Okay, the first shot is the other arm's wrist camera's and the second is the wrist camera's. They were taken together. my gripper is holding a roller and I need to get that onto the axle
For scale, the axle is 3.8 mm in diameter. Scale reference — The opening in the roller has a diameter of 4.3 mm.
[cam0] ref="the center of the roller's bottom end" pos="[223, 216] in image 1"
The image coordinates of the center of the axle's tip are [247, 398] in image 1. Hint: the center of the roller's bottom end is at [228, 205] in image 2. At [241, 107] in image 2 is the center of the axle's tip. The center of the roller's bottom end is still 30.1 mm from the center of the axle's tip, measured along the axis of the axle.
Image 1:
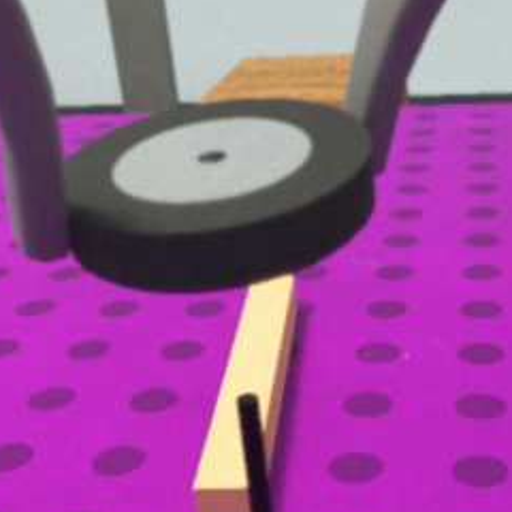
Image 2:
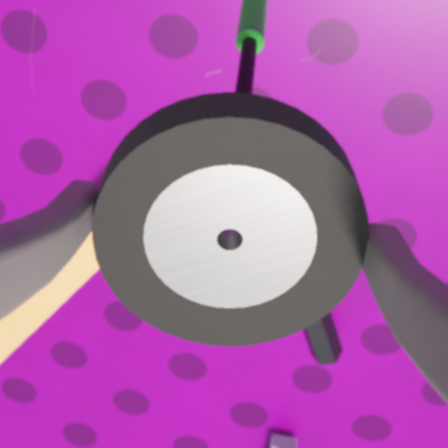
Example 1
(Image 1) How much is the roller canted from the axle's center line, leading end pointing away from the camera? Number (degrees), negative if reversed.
6

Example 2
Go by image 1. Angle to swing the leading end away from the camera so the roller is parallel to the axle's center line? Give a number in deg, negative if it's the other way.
-6

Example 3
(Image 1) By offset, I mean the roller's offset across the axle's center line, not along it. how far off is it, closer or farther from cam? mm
farther, 1 mm

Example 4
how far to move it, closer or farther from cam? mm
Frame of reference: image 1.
closer, 1 mm

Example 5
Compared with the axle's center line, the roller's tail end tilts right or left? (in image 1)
Left

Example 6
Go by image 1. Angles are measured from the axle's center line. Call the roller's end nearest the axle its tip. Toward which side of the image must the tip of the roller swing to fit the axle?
Left

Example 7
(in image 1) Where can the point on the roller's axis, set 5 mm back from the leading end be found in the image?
[217, 184]

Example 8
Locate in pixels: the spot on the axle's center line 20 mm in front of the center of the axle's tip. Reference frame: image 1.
[233, 283]

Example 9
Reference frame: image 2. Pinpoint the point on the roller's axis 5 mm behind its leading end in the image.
[229, 223]

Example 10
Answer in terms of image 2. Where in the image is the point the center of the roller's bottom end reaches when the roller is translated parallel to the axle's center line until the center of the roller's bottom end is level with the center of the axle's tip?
[240, 111]

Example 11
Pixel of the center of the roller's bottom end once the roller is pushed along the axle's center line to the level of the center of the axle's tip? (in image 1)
[245, 395]

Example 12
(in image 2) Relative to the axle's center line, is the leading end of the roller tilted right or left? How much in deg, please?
6° left
